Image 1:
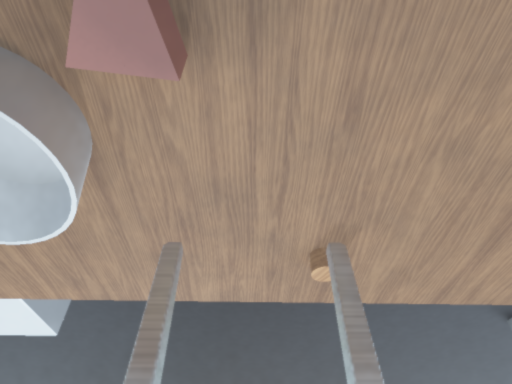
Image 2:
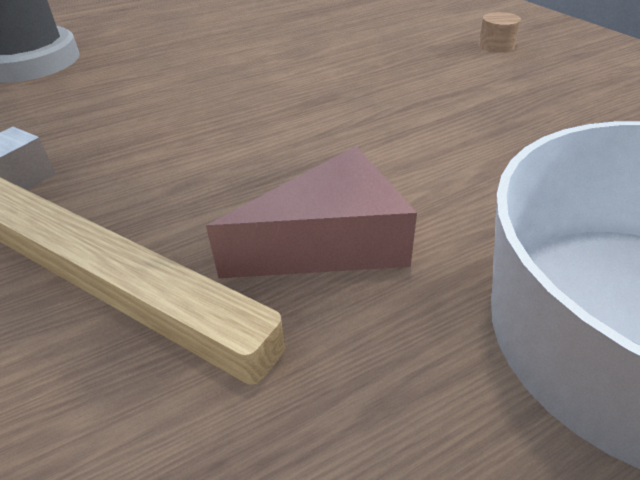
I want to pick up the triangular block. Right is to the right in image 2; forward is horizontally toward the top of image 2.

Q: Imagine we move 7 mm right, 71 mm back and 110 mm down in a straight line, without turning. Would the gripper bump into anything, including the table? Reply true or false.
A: false
